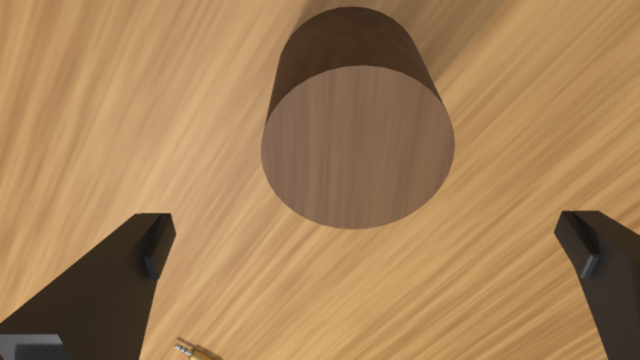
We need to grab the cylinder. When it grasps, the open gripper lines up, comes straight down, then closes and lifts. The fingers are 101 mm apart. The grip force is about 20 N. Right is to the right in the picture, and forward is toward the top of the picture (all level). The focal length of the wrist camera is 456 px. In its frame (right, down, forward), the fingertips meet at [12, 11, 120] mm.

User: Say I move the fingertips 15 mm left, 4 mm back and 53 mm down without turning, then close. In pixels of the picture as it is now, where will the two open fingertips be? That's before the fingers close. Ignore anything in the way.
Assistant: [173, 135] and [451, 133]

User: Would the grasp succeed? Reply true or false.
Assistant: true
